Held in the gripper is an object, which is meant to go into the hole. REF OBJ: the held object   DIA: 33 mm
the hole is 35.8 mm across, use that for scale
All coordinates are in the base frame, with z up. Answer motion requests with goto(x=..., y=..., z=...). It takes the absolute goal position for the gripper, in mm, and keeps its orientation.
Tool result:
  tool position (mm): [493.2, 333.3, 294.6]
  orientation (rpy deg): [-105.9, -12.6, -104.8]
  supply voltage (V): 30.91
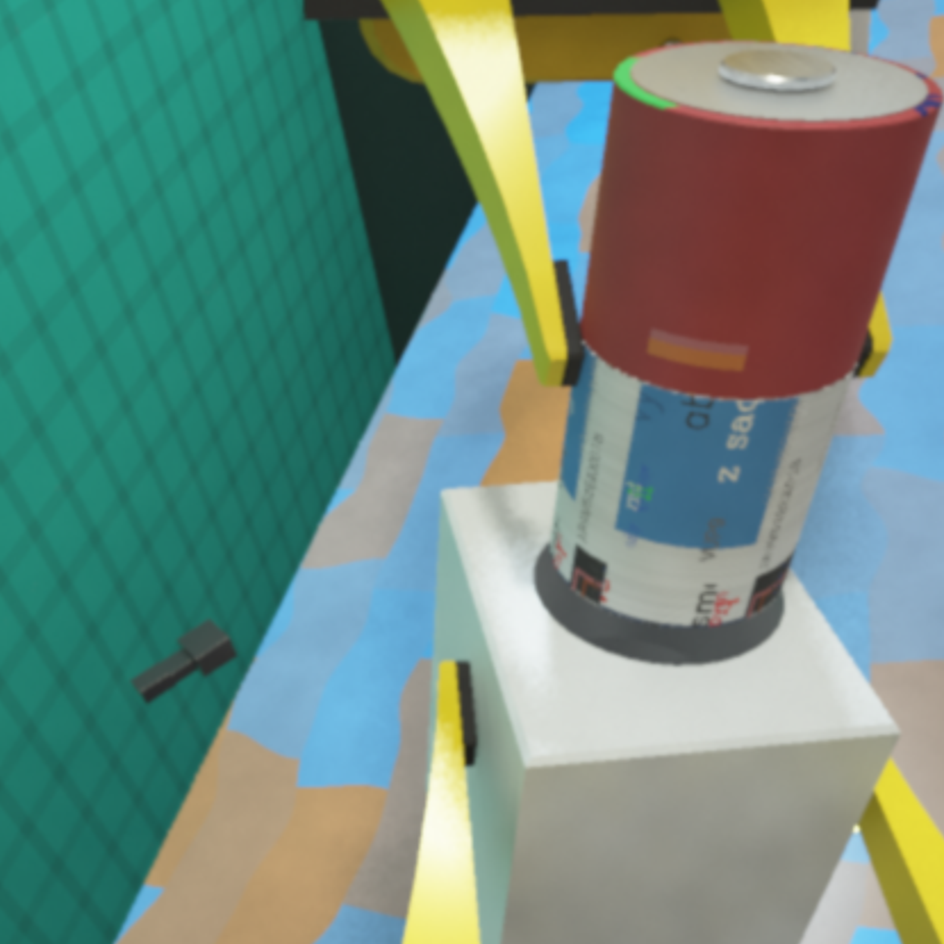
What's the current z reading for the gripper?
294.6
